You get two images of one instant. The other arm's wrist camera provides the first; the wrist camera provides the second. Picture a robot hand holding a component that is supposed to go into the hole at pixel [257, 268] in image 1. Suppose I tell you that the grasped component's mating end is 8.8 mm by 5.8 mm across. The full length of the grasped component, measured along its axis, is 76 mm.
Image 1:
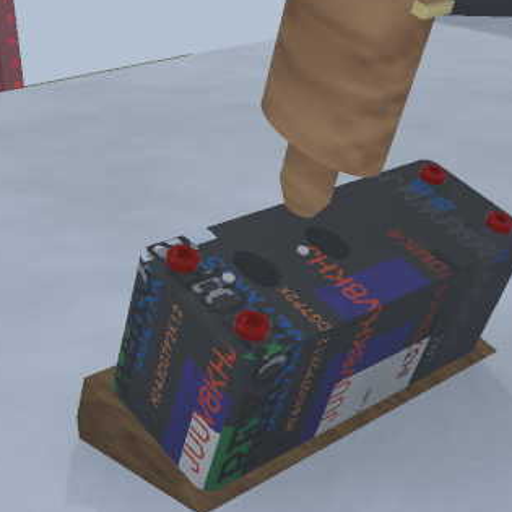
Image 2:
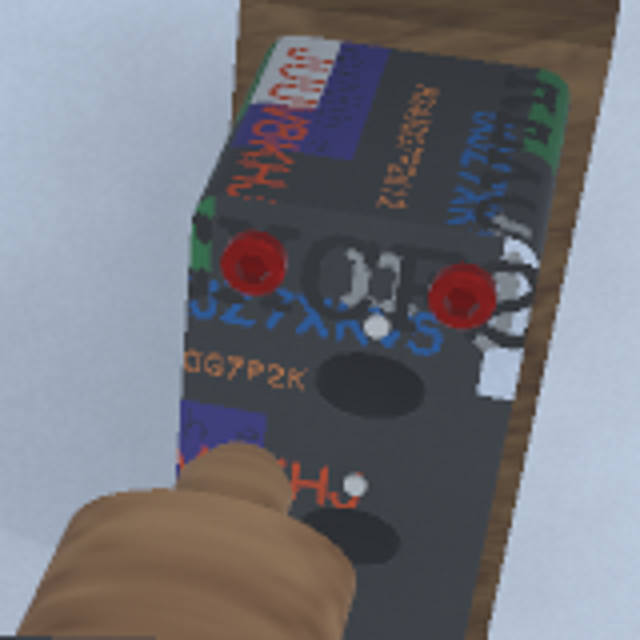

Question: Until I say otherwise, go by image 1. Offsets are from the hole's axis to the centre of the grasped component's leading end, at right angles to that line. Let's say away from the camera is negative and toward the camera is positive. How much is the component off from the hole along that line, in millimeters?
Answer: +7 mm
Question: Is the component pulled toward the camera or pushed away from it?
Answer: pulled
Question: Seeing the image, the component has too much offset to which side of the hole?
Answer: The right
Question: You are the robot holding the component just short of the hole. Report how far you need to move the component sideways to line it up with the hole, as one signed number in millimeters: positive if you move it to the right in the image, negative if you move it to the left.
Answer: -3 mm
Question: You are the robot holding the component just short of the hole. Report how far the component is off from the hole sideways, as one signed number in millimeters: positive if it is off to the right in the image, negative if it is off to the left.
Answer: +3 mm
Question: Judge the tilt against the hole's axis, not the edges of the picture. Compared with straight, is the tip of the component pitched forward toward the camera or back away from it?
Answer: The tip is pitched back away from the camera.
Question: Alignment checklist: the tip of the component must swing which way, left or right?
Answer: left
